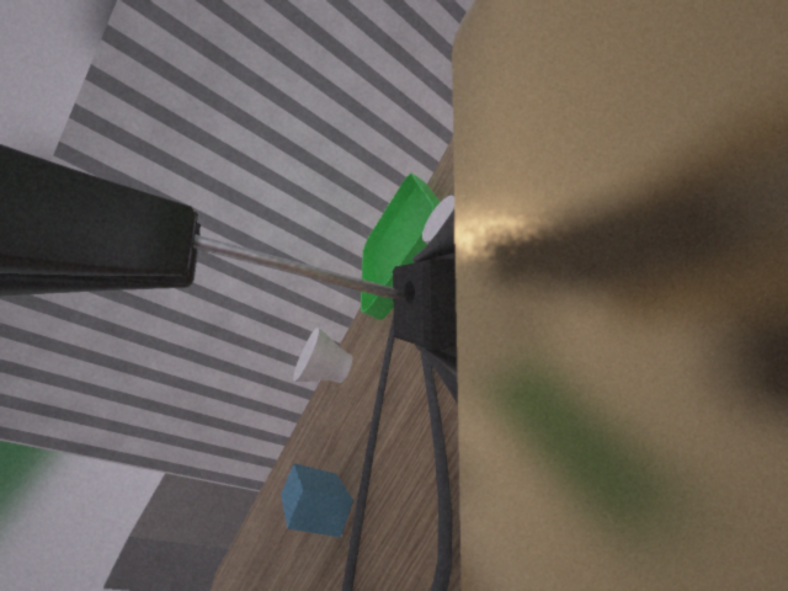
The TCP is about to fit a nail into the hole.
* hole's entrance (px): (408, 292)
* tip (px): (407, 297)
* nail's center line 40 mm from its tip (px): (241, 253)
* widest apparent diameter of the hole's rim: 22 px
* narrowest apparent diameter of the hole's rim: 10 px
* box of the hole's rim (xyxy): [404, 281, 414, 303]
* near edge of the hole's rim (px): (414, 292)
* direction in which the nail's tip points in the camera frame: [0.91, 0.24, 0.35]
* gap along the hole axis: 1 mm
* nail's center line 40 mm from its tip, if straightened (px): (234, 303)
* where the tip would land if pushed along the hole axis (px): (409, 297)
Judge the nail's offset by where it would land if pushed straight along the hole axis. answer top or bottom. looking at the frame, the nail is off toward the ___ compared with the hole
bottom
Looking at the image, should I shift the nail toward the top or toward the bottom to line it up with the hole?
Shift it toward the top of the image.
